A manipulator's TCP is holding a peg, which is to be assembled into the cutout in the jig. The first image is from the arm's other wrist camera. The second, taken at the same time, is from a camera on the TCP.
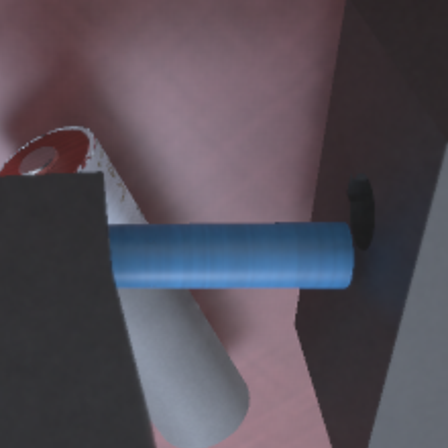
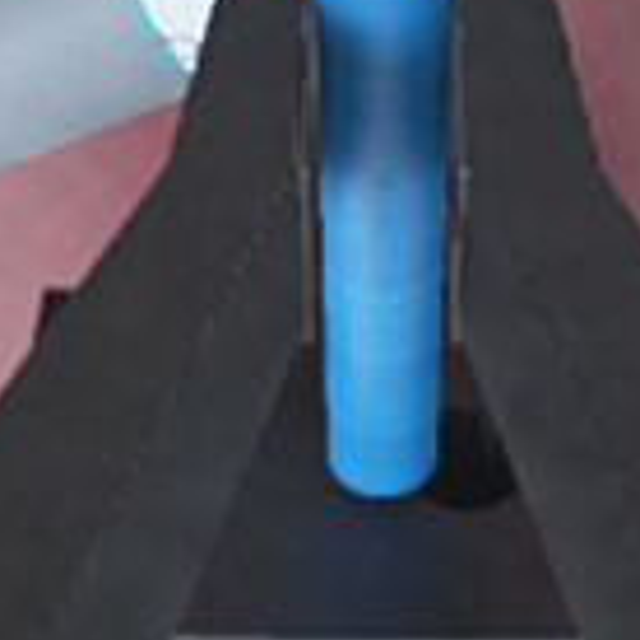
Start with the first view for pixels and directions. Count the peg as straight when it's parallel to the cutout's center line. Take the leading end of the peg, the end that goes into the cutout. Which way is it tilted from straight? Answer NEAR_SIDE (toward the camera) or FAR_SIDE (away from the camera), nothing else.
NEAR_SIDE

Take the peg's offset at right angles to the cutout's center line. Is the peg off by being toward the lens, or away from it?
Away from the lens, 4.7 mm.

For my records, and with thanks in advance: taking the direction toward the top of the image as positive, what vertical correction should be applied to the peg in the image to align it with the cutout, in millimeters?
+6.0 mm
